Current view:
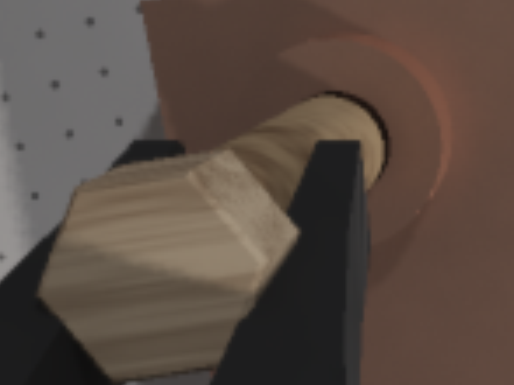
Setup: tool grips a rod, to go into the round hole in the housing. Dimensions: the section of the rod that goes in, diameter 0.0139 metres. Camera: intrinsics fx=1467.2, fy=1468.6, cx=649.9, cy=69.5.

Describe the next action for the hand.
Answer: It's lined up and straight, so push it straight in.
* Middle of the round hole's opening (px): [335, 145]
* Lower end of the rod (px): [328, 150]
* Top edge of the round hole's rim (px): [333, 91]
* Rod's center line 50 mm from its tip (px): [211, 235]
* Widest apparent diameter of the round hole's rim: 111 px
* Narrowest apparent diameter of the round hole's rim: 107 px
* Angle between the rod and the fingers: 21 deg
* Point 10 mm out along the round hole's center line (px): [317, 158]
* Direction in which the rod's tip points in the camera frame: [0.00, -0.10, 0.99]
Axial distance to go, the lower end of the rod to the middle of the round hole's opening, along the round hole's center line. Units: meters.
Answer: Hard to tell when looking along the axis: probably 0.000 to 0.015 m. A side view would settle it.
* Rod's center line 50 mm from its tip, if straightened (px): [211, 235]
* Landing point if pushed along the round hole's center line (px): [335, 145]
